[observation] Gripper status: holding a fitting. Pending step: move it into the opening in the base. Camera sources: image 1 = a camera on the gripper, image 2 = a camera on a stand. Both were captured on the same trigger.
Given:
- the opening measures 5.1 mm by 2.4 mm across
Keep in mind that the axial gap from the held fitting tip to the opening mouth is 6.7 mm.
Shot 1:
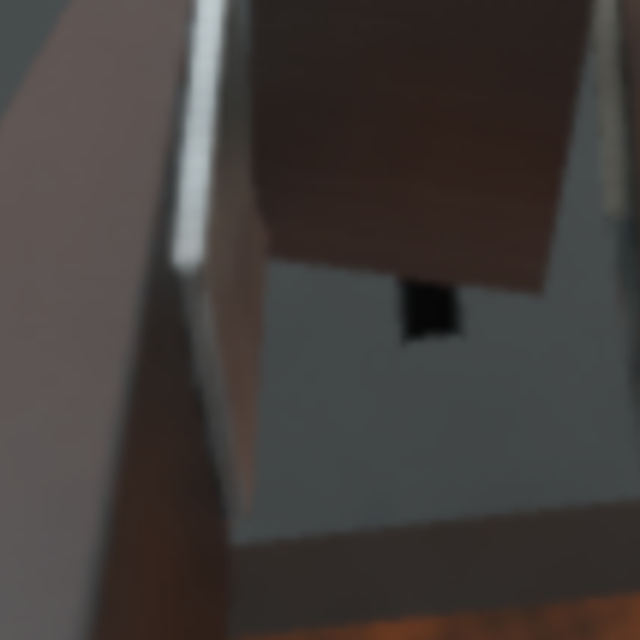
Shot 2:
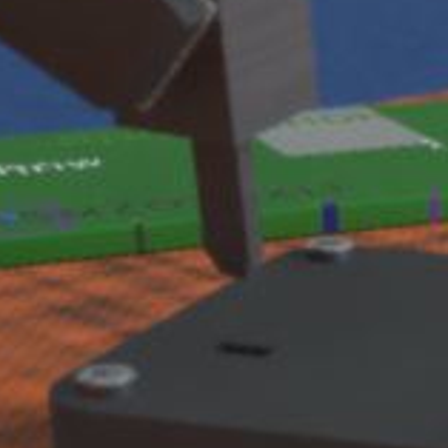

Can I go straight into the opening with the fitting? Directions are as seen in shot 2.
Not yet. Tilt the fitting's top 4° right and 7° farther from the camera, pivoting on its leading end. Turn it 13° counterclockwise, as seen from its top. Then guide it straight in.
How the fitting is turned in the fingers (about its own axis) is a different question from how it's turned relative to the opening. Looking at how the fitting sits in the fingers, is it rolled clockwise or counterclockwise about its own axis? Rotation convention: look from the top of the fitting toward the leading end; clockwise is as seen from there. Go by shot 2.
clockwise
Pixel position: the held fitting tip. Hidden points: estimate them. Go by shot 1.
(410, 237)
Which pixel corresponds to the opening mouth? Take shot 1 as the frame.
(427, 281)
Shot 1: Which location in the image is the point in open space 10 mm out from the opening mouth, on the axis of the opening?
(403, 214)
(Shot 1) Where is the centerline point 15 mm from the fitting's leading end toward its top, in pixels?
(420, 122)
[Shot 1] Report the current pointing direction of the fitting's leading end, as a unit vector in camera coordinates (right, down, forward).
[-0.03, 0.39, 0.92]
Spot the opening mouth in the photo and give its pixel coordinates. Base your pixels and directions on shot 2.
(241, 349)
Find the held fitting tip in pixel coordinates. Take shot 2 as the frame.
(237, 275)
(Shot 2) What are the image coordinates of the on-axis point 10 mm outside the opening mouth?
(234, 237)
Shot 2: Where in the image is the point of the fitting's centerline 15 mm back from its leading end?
(216, 107)
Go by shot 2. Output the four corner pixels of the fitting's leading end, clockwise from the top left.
(221, 275), (229, 270), (253, 275), (245, 279)
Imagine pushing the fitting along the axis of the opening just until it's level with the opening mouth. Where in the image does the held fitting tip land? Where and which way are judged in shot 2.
(241, 349)
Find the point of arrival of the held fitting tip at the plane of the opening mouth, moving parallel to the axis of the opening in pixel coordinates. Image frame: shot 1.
(427, 281)
